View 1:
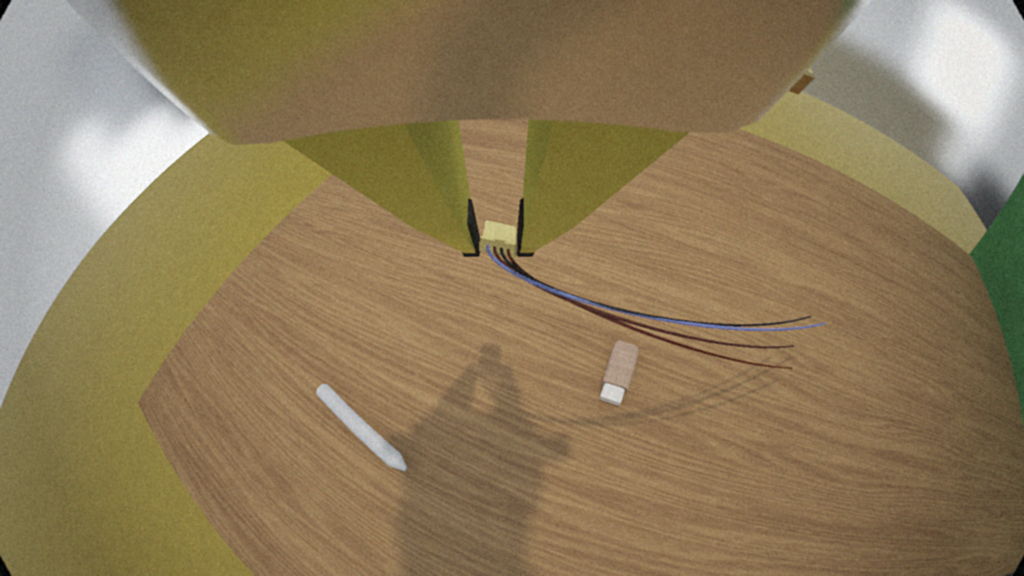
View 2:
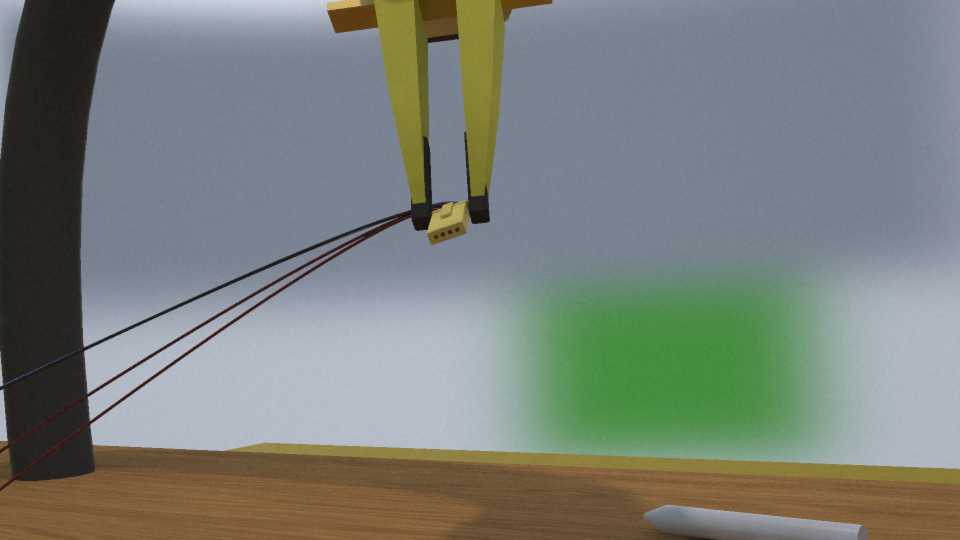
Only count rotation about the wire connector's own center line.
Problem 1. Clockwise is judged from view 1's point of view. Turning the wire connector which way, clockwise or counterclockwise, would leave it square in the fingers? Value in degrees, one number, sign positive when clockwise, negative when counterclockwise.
-13
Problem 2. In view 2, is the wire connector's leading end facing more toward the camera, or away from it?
Toward
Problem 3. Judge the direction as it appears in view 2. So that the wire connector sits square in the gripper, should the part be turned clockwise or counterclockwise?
Clockwise
